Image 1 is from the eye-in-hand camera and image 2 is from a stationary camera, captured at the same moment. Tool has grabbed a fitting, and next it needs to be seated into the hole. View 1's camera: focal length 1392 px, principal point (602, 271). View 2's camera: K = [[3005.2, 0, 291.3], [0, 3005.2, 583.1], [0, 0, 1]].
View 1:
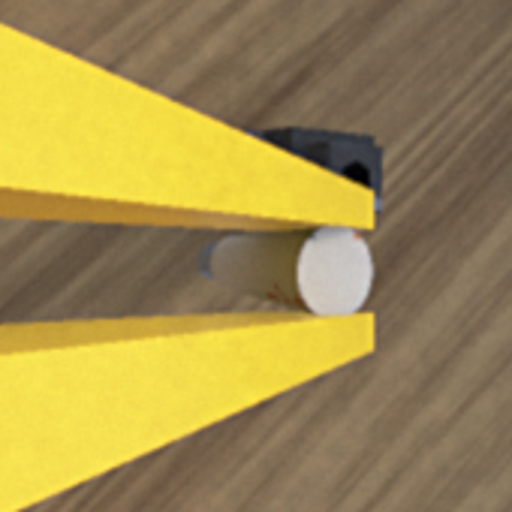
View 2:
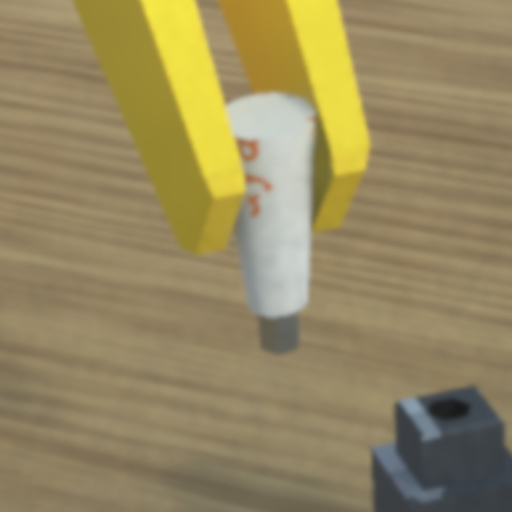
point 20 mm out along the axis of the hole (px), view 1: (443, 172)
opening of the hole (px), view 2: (448, 409)
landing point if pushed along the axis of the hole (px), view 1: (210, 261)
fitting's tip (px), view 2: (280, 344)
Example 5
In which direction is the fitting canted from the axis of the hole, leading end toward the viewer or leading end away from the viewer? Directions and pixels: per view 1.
toward
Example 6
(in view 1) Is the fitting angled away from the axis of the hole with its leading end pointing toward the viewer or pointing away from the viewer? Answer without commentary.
toward
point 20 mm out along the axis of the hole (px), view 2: (443, 226)
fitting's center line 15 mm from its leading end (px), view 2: (272, 217)
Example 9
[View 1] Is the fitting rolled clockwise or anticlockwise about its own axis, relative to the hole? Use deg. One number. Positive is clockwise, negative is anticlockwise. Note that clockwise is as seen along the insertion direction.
-5
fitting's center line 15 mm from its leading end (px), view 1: (278, 267)
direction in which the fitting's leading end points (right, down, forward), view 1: [-0.69, -0.05, 0.72]
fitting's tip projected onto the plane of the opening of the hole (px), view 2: (280, 346)
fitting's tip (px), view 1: (211, 261)
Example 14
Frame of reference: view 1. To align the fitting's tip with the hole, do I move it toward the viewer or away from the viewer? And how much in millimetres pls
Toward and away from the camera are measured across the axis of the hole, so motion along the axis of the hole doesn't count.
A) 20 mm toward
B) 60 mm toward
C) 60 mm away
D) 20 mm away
D
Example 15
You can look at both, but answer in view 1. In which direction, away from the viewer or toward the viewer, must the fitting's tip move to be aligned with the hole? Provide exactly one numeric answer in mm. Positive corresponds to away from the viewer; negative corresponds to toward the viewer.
20
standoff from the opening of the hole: 0 mm
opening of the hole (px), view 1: (356, 178)
